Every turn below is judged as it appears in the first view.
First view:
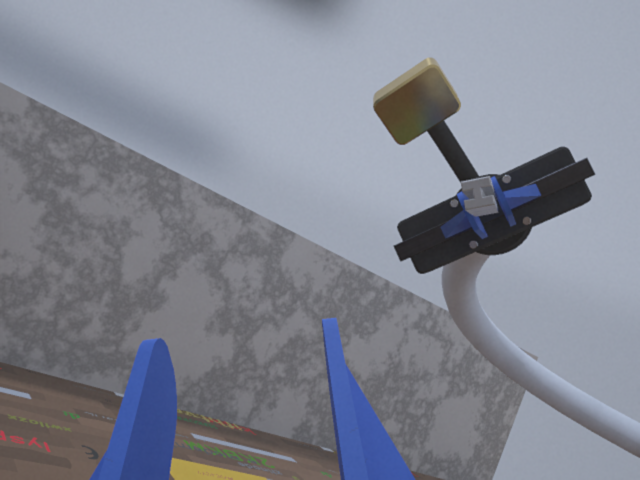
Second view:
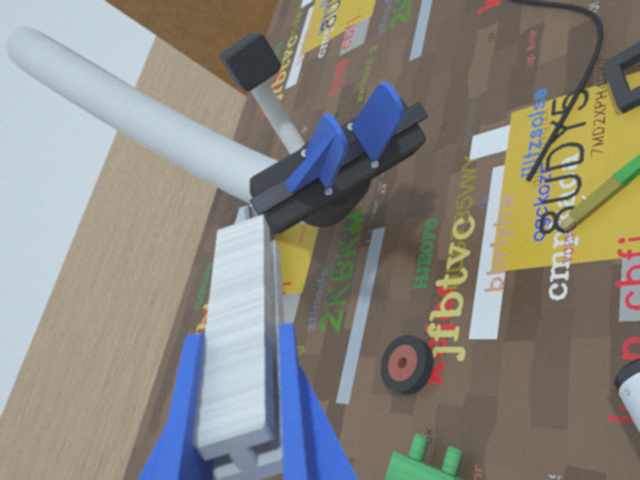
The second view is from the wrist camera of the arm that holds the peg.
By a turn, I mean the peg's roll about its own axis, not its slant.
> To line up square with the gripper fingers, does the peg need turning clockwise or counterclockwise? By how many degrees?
counterclockwise, 14°
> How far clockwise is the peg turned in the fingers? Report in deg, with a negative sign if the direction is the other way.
14
